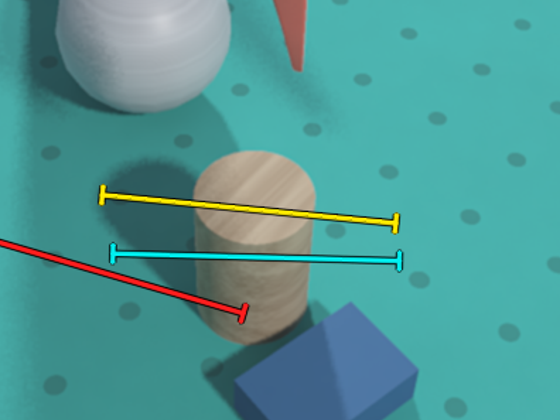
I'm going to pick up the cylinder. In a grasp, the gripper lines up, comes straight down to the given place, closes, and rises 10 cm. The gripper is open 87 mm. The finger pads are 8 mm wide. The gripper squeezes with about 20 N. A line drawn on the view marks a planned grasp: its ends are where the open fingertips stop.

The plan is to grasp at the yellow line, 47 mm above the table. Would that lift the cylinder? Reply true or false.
true
